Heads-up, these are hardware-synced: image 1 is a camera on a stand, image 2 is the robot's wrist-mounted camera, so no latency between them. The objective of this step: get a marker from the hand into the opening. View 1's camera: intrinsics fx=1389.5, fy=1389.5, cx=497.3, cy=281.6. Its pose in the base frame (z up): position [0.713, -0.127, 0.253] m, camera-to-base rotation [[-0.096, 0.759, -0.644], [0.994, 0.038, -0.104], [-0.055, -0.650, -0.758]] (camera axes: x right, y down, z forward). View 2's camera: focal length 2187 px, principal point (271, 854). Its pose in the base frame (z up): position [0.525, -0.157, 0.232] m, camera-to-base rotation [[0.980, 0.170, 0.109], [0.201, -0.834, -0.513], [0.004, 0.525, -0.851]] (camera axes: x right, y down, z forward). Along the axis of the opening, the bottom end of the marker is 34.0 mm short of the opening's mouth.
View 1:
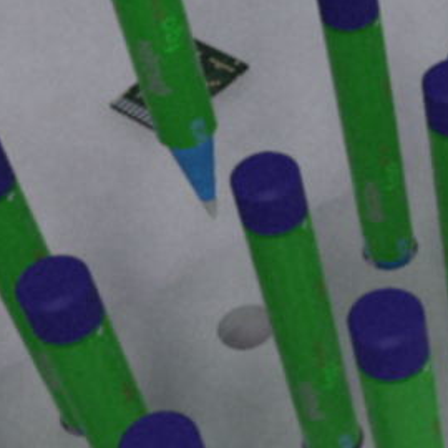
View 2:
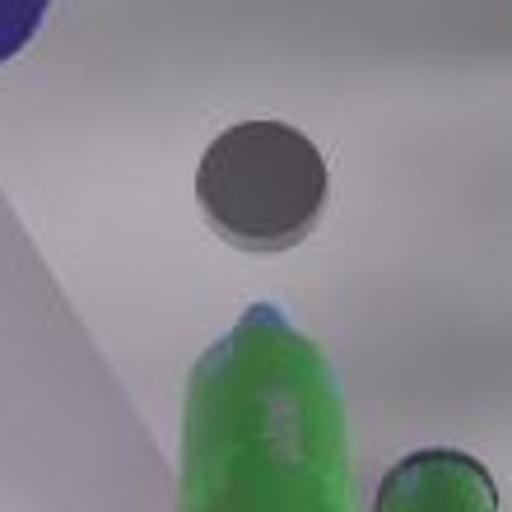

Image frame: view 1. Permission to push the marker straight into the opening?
Yes. It's lined up and straight, so guide it straight in.

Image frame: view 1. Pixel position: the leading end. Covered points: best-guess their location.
(213, 216)

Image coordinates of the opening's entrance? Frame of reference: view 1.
(246, 326)

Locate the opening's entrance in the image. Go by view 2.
(261, 188)

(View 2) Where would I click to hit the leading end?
(261, 299)

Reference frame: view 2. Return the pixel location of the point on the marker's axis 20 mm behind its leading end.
(263, 386)

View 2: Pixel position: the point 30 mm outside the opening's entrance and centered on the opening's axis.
(261, 286)

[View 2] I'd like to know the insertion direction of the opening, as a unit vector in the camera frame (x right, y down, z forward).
[0.00, -0.52, 0.85]

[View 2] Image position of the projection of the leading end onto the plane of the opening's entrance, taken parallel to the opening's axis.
(261, 186)

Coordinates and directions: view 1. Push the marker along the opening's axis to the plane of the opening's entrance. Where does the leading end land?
(247, 326)
